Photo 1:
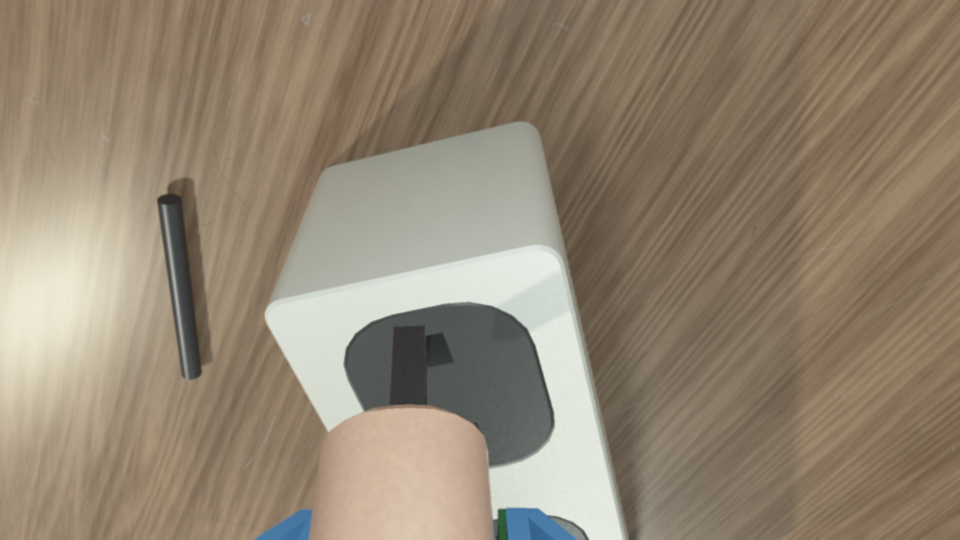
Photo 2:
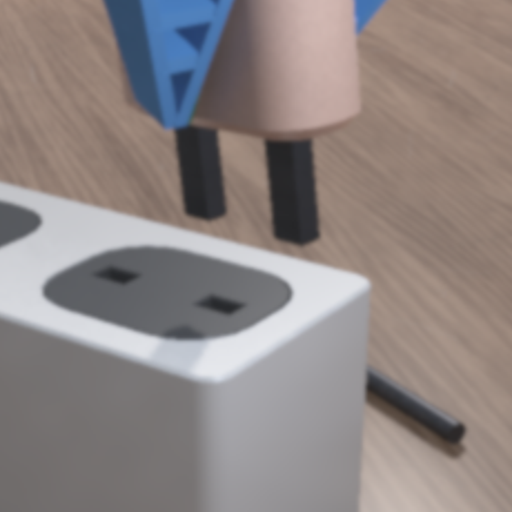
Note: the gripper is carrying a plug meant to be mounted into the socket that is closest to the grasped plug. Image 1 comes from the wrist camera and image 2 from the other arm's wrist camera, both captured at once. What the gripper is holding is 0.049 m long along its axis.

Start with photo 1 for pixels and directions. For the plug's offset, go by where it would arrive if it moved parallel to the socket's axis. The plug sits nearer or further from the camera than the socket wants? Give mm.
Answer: Nearer, 15.5 mm.
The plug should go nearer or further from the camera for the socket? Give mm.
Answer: Further, 15.5 mm.
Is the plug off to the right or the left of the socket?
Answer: It's off to the left.
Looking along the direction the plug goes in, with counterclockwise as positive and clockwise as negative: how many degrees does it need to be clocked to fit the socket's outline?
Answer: 14°
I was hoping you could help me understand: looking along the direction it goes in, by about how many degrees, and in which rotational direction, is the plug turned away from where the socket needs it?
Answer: 14° clockwise
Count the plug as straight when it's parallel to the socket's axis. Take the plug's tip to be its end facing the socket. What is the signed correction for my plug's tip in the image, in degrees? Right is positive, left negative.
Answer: 3°
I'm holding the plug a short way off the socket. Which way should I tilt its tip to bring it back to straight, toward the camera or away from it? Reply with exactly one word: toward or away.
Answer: away
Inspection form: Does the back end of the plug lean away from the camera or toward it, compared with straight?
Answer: The back end leans 6° away from the camera.
